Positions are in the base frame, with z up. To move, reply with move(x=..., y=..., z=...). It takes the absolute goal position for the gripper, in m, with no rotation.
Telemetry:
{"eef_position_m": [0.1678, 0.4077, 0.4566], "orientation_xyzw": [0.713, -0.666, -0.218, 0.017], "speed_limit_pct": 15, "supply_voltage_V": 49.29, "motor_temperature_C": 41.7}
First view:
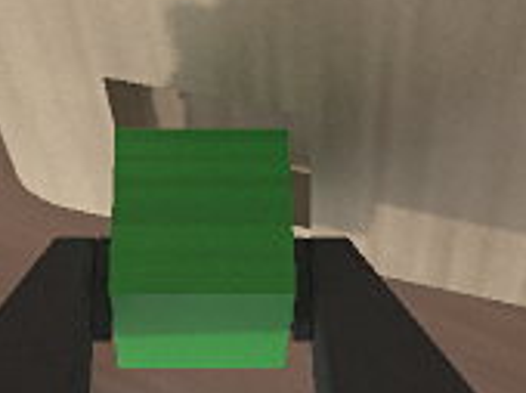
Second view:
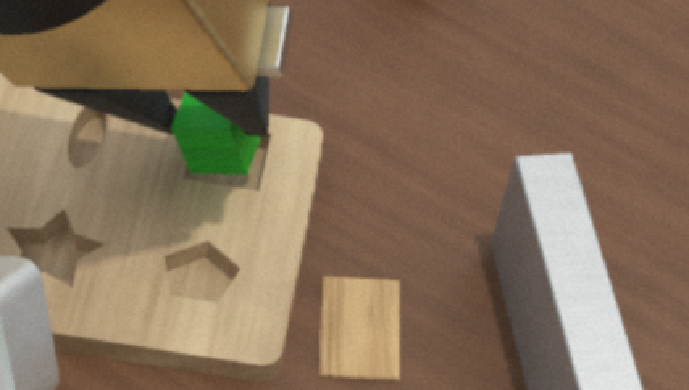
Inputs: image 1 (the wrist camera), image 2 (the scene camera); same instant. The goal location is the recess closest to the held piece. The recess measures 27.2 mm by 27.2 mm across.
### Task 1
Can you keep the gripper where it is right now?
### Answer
move(x=0.1678, y=0.4077, z=0.4566)

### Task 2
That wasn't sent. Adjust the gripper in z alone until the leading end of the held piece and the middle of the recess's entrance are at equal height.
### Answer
move(x=0.1678, y=0.4077, z=0.4524)
